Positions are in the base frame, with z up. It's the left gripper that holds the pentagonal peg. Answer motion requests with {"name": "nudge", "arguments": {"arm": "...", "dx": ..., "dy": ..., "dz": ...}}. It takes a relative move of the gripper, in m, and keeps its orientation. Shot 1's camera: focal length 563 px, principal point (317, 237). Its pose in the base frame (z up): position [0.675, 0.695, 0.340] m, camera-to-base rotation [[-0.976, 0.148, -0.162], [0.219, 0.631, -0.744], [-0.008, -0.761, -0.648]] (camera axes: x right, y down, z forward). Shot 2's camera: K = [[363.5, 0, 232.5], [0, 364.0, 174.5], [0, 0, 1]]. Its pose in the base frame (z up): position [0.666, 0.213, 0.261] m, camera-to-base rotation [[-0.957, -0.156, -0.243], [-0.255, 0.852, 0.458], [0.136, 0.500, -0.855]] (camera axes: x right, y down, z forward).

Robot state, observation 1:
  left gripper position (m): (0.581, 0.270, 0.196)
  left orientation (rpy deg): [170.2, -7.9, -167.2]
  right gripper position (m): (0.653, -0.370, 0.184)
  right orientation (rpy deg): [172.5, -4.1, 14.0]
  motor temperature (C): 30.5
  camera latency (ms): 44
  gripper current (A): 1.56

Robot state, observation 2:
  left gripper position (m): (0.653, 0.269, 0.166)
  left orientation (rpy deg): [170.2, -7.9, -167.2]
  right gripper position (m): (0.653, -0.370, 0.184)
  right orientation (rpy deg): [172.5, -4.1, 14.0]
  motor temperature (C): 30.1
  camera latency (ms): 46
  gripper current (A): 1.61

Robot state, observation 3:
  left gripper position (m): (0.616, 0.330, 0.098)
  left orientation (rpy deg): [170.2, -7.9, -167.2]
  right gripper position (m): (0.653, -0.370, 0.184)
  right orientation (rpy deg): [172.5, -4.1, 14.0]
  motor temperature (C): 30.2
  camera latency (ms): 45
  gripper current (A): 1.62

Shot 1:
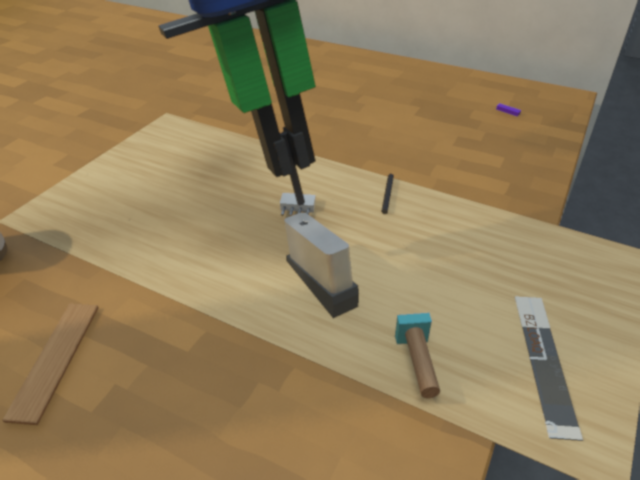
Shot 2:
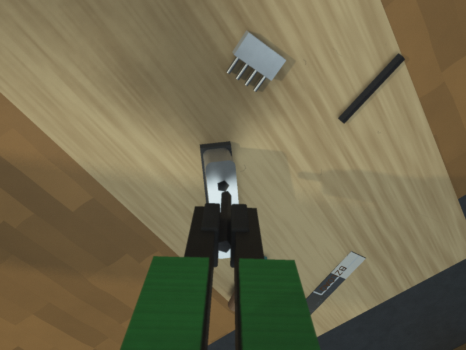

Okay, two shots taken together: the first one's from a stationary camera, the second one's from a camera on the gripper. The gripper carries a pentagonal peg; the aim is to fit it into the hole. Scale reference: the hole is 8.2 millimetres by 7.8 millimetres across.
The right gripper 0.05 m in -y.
{"name": "nudge", "arguments": {"arm": "right", "dx": 0.000, "dy": -0.050, "dz": 0.000}}
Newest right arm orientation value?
[172.5, -4.1, 14.0]
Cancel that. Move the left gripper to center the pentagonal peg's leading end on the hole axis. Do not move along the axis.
{"name": "nudge", "arguments": {"arm": "left", "dx": 0.000, "dy": 0.000, "dz": 0.000}}
